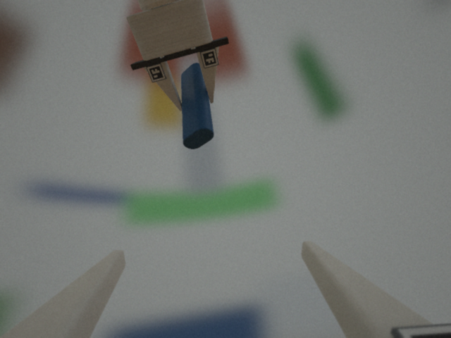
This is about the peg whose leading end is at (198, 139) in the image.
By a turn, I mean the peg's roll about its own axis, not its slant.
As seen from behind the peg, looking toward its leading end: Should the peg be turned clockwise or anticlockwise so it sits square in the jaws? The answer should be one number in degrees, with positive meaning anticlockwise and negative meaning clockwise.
26
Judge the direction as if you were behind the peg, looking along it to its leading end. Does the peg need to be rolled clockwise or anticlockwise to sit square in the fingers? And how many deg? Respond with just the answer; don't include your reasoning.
26° anticlockwise
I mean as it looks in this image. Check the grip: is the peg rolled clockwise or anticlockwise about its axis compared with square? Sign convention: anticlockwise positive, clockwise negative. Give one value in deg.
26
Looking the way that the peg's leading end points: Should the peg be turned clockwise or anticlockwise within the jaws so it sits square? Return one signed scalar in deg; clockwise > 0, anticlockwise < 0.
-26
